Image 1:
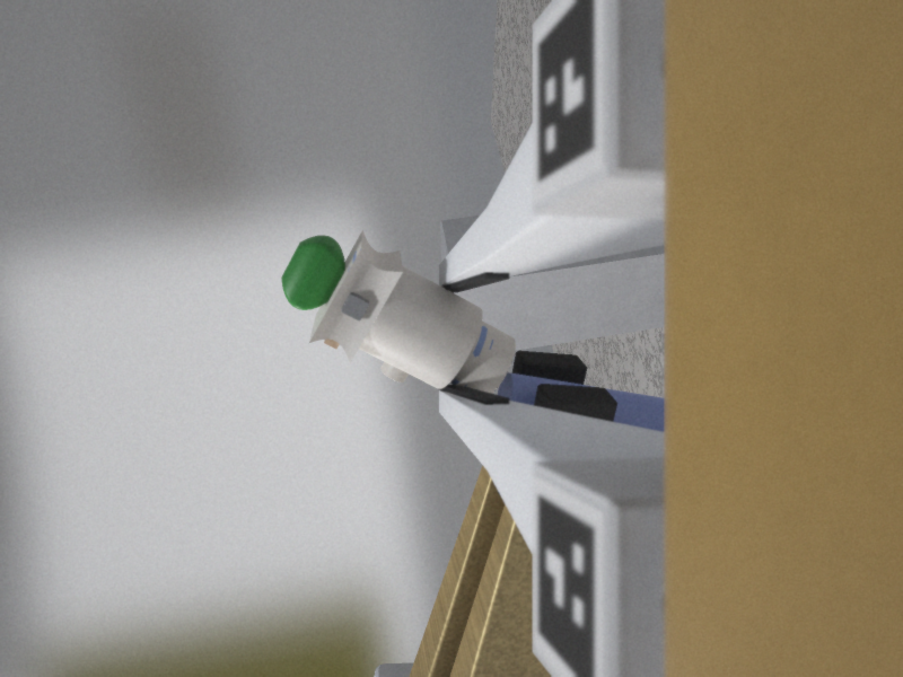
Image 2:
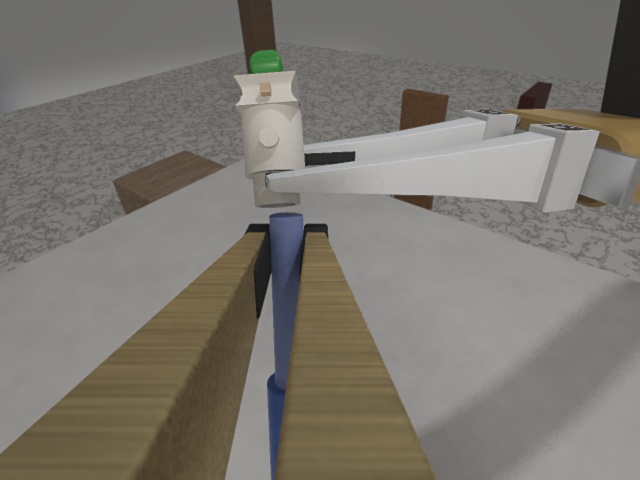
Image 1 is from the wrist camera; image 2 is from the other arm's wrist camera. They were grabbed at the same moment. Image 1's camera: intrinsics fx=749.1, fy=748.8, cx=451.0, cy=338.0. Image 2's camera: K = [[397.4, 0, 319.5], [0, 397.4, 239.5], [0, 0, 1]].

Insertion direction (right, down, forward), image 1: [0.96, 0.16, 0.23]

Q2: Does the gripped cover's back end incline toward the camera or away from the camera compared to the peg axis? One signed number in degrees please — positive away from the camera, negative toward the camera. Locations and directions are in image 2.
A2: +17

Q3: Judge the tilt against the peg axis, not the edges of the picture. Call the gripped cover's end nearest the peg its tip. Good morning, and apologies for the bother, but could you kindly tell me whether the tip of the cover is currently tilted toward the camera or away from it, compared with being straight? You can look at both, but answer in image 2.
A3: Toward
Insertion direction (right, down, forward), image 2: [0.00, 0.96, 0.28]
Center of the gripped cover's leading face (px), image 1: [497, 368]
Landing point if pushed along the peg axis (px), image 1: [507, 369]
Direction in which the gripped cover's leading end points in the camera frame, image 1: [0.86, 0.45, 0.25]
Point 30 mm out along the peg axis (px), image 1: [374, 377]

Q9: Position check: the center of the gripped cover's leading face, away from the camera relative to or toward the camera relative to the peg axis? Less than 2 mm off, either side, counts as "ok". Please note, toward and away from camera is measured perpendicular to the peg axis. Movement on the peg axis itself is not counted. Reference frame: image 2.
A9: Away

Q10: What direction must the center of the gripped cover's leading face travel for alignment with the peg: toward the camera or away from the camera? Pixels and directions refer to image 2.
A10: Toward
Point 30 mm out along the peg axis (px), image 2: [283, 121]
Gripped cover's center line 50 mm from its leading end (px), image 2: [267, 61]
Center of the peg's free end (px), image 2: [286, 215]

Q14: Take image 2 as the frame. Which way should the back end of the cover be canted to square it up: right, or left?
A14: It should be canted right.

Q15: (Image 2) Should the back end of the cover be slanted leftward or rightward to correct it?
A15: It should be slanted rightward.
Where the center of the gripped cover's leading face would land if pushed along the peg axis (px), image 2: [278, 212]
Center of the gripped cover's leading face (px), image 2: [278, 205]

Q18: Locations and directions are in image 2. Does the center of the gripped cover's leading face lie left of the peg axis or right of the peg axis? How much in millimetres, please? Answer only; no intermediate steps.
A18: Left, 3 mm
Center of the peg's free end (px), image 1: [504, 397]

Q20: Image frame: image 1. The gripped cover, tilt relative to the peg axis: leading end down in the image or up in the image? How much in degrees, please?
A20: Down, 17 degrees

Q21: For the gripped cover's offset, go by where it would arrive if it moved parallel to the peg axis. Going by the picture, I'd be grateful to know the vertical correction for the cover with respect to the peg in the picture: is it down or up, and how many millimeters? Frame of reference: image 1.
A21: Down, 6 mm

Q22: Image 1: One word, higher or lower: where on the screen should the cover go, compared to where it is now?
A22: lower

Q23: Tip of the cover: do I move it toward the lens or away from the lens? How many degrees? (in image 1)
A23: Toward the lens, 2°

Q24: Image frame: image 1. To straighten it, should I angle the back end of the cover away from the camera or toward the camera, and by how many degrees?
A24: Away from the camera, 2 degrees
